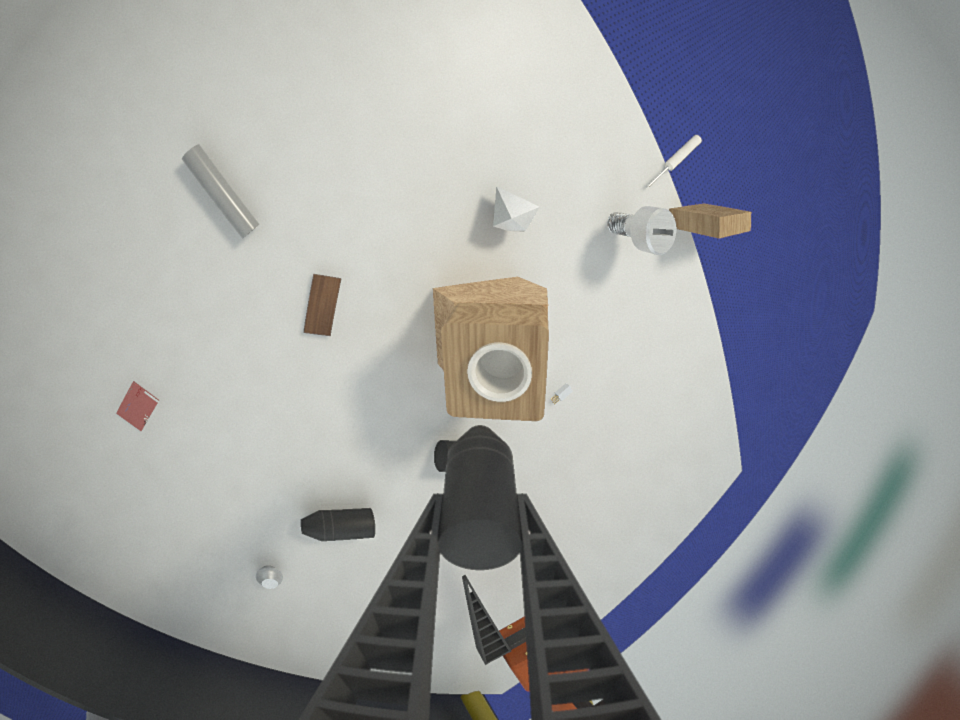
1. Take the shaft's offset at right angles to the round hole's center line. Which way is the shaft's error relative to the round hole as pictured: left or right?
Left
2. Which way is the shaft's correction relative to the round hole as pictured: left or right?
Right
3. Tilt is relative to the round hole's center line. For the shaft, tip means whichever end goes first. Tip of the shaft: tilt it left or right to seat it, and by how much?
Right by 8°
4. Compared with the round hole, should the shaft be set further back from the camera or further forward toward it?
Further forward
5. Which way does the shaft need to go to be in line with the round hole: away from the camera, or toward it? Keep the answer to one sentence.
It needs to go toward the camera.
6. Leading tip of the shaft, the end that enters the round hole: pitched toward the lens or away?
Away
